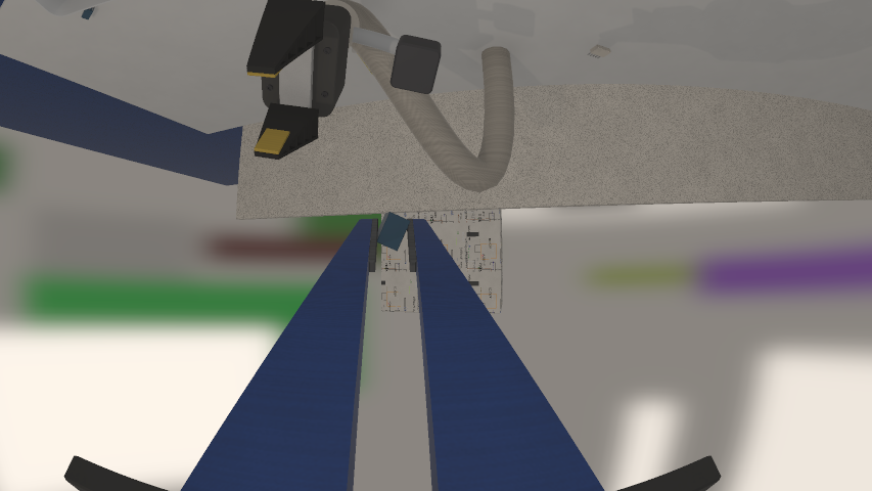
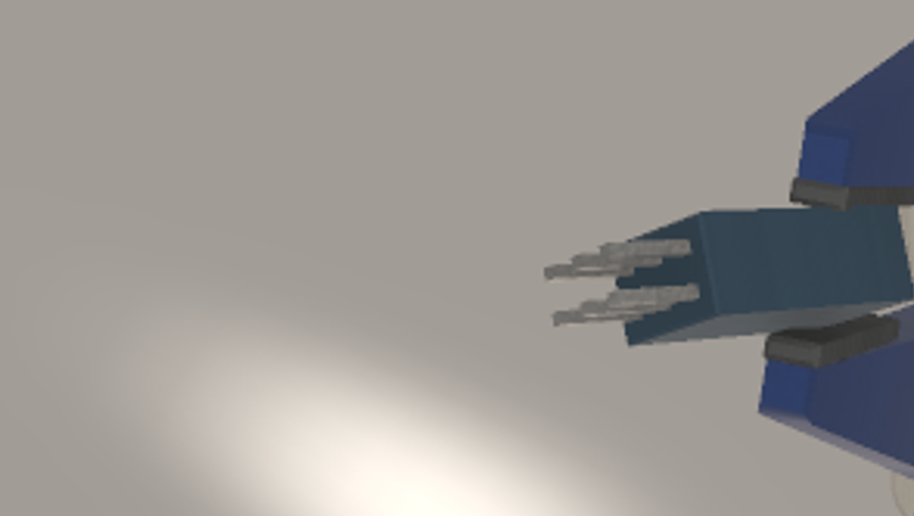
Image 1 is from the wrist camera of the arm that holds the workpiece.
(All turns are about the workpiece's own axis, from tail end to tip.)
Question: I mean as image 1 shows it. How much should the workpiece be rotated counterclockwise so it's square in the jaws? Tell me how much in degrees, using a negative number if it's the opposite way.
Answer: 24

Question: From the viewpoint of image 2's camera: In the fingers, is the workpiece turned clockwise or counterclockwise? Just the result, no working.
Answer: counterclockwise

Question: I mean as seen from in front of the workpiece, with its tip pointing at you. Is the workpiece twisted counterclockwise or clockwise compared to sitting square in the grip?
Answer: counterclockwise

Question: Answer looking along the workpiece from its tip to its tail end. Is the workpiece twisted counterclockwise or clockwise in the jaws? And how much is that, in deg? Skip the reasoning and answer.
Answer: counterclockwise, 24°
